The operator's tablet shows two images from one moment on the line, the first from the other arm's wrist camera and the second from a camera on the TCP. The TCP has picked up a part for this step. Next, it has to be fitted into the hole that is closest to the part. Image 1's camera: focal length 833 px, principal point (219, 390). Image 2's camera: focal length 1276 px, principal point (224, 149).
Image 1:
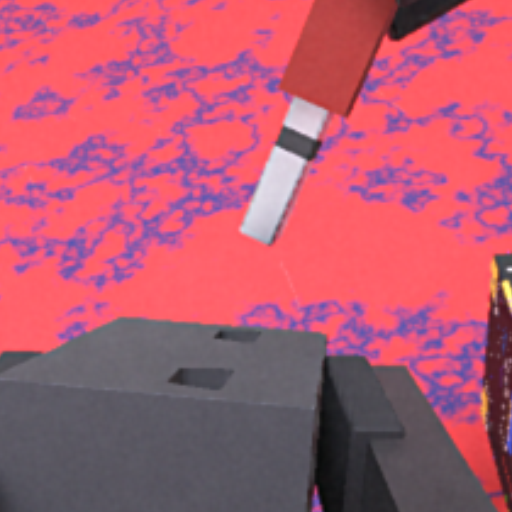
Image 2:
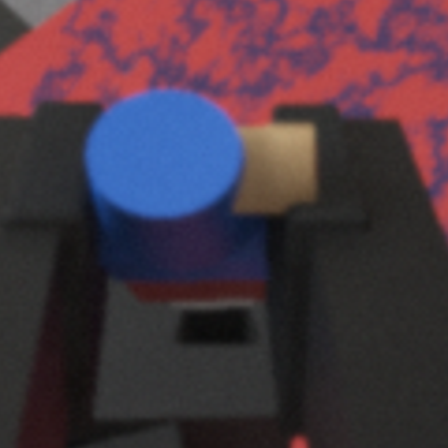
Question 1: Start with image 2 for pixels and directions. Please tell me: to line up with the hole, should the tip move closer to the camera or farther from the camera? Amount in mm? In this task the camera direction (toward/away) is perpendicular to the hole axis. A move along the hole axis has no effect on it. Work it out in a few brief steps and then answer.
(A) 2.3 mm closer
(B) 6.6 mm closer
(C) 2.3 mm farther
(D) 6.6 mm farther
Image 2: tip at (215, 286), hole at (216, 324)
Image 1: tip at (259, 235), hole at (237, 335)
Let g be the gap along the axis, d the offset away from image 2's camera, and s the offset to the right in image 2
s ≈ -0.5 mm
In image 2 it looks 4.9 mm out along the axis: 0.45 g + 0.89 d = 4.9
In image 1 it looks 15.2 mm out along the axis: 0.99 g + 0.03 d + 0.16 s = 15.2
Solving: g = 15.5 mm, d = -2.3 mm
Answer: C
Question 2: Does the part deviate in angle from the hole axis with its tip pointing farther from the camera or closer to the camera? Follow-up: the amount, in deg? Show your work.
Tip at (215, 286)
50 mm back along its center line: (183, 204)
If it were straight, that would be at (226, 38)
The difference has a component of 147.1 px closer to the camera
At about 8.52 px/mm, that's 147.1 / 8.52 = 17.3 mm
Its rear end leans asin(17.3 / 50) = 20° that way, so its tip points farther from the camera
Answer: 20° farther
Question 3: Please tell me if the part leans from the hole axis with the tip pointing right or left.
Right
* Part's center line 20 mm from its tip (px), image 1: (314, 106)
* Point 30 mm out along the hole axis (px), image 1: (250, 136)
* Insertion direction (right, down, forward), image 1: [-0.06, 0.97, 0.22]
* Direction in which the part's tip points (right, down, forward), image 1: [-0.38, 0.86, 0.34]
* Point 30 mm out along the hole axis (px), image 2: (222, 211)
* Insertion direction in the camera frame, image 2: [-0.03, 0.57, 0.82]
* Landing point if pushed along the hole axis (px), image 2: (212, 339)
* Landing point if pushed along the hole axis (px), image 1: (252, 337)
